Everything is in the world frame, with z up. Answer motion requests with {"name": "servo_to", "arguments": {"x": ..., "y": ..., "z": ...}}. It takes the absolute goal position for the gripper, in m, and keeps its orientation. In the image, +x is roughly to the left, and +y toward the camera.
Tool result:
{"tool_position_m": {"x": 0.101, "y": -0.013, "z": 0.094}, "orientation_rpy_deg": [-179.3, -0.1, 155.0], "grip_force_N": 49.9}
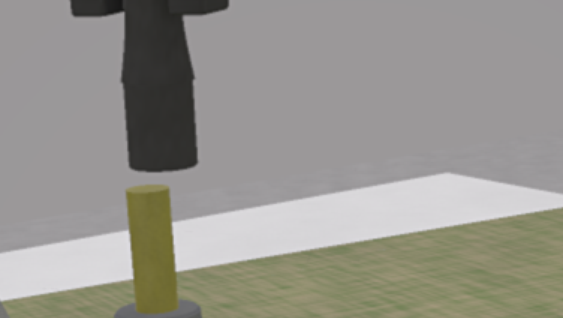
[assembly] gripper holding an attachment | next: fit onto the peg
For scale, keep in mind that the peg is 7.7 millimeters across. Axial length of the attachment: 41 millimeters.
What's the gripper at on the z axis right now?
0.094
